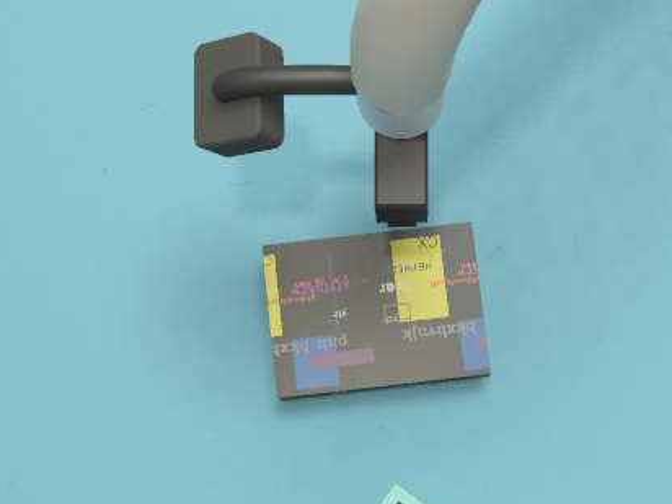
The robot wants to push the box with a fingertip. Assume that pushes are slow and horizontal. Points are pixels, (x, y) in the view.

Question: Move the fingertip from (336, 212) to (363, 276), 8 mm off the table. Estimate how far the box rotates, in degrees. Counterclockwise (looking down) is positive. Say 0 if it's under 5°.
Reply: 0
